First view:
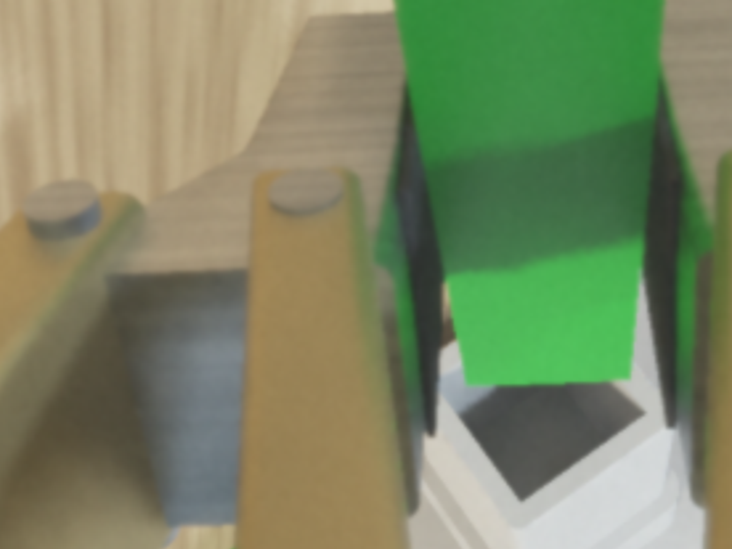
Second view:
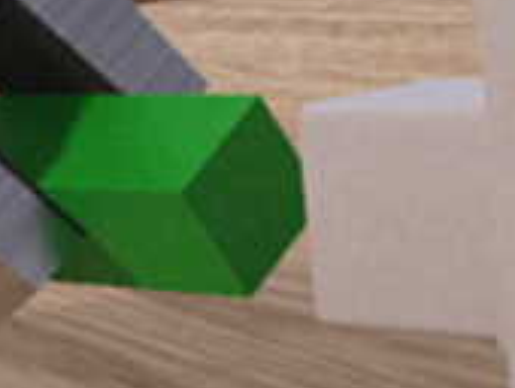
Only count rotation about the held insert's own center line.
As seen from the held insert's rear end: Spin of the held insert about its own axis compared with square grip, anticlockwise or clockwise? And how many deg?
0 deg

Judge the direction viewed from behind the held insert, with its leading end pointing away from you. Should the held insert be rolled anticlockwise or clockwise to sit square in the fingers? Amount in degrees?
0 deg
